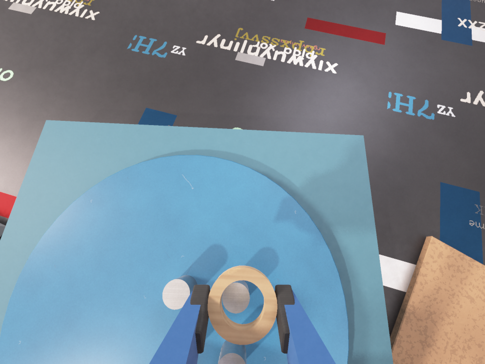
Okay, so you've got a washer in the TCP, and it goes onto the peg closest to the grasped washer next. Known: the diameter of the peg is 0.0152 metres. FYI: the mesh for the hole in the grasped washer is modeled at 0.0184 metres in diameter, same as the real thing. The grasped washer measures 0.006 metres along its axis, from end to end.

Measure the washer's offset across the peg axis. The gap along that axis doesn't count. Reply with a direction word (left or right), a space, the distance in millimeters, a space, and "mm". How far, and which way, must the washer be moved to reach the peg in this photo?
left 3.7 mm

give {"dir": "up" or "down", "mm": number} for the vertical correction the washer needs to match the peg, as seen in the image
{"dir": "down", "mm": 4.2}
